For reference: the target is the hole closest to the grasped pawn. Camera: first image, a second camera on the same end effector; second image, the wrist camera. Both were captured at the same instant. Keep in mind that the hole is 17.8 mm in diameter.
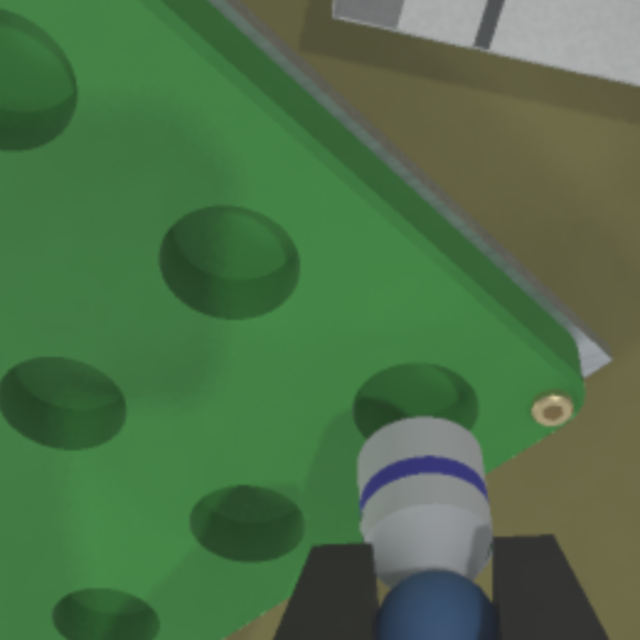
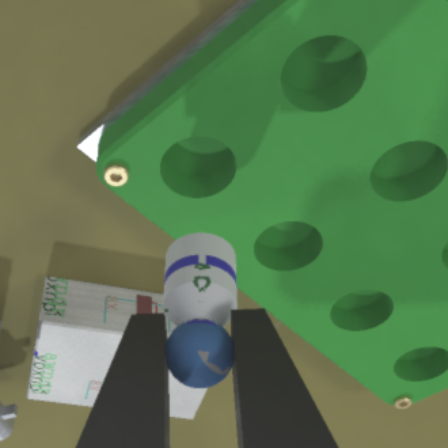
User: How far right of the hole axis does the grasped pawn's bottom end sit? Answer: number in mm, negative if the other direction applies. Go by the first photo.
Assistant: 0.3
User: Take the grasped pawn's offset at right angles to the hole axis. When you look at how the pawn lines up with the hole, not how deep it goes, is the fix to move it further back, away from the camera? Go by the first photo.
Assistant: Yes
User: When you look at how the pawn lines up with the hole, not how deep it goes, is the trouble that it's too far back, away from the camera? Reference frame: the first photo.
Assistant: No
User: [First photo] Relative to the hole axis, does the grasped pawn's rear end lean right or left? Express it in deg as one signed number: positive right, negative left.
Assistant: 2
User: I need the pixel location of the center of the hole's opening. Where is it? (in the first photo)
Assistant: [415, 410]
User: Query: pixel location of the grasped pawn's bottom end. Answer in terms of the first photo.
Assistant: [419, 460]
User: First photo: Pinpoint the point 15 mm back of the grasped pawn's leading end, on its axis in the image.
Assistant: [428, 549]
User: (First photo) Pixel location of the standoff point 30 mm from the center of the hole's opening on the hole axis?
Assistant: [421, 575]
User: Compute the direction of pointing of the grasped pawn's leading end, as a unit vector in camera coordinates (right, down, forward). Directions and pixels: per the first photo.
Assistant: [-0.05, -0.74, 0.67]
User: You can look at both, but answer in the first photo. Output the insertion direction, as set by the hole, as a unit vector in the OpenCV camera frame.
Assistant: [-0.01, -0.75, 0.66]
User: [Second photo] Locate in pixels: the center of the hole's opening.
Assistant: [198, 168]
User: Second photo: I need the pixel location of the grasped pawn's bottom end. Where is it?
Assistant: [200, 256]
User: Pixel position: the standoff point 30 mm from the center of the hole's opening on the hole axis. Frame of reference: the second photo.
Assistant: [203, 259]
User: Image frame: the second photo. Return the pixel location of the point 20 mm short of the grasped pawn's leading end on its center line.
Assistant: [200, 325]
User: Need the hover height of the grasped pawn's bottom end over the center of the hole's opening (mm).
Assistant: 19.3 mm
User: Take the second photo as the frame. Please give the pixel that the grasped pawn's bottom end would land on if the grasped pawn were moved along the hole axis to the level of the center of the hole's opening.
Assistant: [197, 200]
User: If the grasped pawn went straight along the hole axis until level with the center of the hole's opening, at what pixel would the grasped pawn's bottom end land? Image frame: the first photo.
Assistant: [415, 358]
